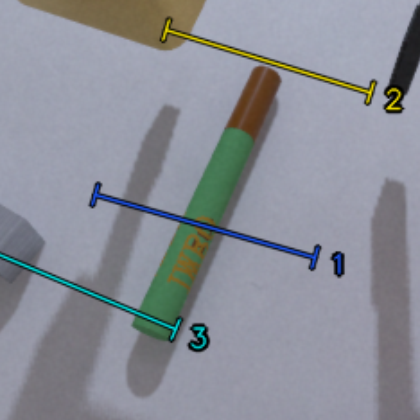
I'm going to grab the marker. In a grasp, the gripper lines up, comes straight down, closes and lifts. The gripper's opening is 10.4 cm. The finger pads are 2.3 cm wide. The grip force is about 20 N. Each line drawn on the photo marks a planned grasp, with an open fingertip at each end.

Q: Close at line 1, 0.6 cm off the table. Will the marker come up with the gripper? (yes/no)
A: yes
